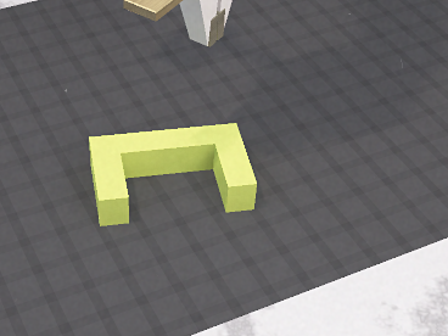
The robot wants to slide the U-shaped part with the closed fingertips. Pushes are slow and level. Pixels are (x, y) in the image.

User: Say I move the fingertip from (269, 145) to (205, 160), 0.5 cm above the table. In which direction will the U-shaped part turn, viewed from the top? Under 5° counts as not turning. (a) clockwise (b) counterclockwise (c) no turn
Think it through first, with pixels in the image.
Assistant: In the image, it goes mostly left.
The center of mass is at (168, 165). Projected to the push's height, it's at (168, 172).
The push's line passes through the center of mass.
Pushing left, through the center of mass, slides it with almost no turn.
Answer: c
